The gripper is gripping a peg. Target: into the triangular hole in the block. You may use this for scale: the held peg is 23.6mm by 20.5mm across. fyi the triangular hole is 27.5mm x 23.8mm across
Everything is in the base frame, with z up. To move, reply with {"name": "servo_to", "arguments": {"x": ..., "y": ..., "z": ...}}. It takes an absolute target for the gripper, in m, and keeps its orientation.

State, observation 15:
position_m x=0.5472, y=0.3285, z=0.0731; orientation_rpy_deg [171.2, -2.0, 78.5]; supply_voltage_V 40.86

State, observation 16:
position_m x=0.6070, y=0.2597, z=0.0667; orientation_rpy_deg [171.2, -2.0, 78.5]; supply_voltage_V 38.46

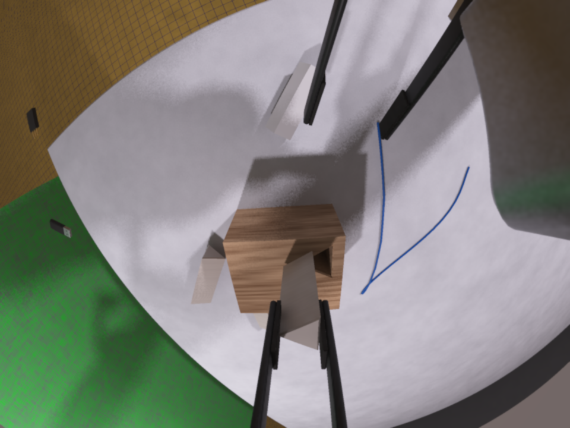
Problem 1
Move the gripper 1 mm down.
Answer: {"name": "servo_to", "arguments": {"x": 0.6070, "y": 0.2597, "z": 0.0657}}
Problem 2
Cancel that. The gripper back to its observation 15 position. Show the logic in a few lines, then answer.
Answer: Now at x=0.6070, y=0.2597, z=0.0667
Move by x=-0.0598, y=0.0688, z=0.0064
x: 0.6070 - 0.0598 = 0.5472
y: 0.2597 + 0.0688 = 0.3285
z: 0.0667 + 0.0064 = 0.0731
Answer: {"name": "servo_to", "arguments": {"x": 0.5472, "y": 0.3285, "z": 0.0731}}
